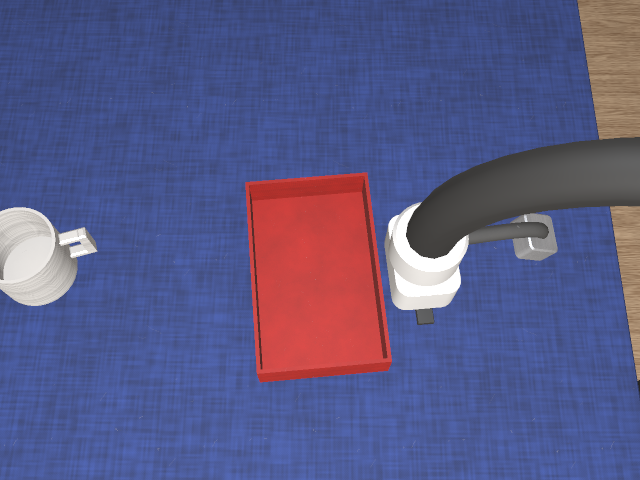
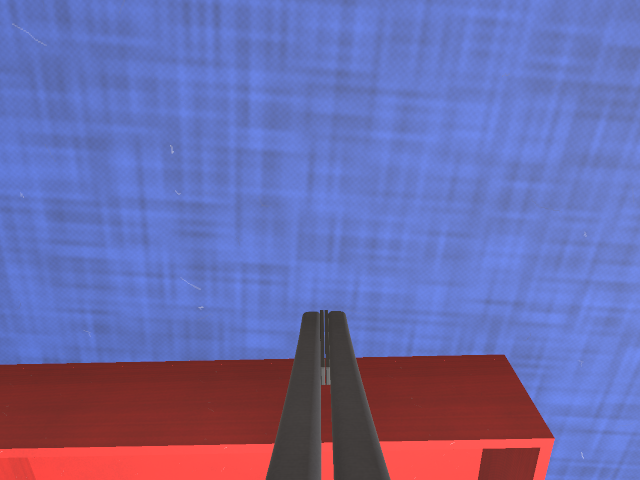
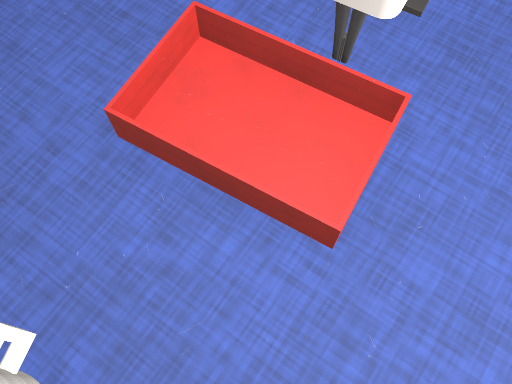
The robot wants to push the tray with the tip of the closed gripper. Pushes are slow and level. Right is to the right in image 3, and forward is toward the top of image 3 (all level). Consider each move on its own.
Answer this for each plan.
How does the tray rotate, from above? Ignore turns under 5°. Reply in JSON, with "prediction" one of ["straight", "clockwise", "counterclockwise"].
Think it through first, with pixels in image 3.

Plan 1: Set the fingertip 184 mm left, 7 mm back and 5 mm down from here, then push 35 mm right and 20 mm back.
Center of mass: (258, 121)
Path: (144, 69) to (180, 86)
The line of the push goes through the center of mass.
That leaves almost no lever to turn it.
Answer: {"prediction": "straight"}

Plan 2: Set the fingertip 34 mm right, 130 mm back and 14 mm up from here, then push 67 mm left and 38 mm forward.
Center of mass: (258, 121)
Path: (396, 177) to (310, 136)
Looking along the push, its line passes 1 mm right of the center of mass.
That leaves almost no lever to turn it.
Answer: {"prediction": "straight"}

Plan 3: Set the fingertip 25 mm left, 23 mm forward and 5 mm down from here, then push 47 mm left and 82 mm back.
Center of mass: (258, 121)
Path: (311, 44) to (264, 116)
The line of the push goes through the center of mass.
That leaves almost no lever to turn it.
Answer: {"prediction": "straight"}

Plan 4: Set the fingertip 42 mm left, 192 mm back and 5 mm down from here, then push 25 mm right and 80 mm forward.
Center of mass: (258, 121)
Path: (302, 260) to (327, 168)
Looking along the push, its line passes 69 mm right of the center of mass.
Pushing on the right turns it counterclockwise.
Answer: {"prediction": "counterclockwise"}

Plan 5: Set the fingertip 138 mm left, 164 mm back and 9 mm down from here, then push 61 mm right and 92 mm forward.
Center of mass: (258, 121)
Path: (184, 228) to (258, 130)
Looking along the push, its line passes 2 mm right of the center of mass.
That leaves almost no lever to turn it.
Answer: {"prediction": "straight"}

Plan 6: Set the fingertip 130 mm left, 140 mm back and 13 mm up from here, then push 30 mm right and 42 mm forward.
Center of mass: (258, 121)
Path: (191, 189) to (230, 143)
Looking along the push, its line passes 2 mm left of the center of mass.
That leaves almost no lever to turn it.
Answer: {"prediction": "straight"}
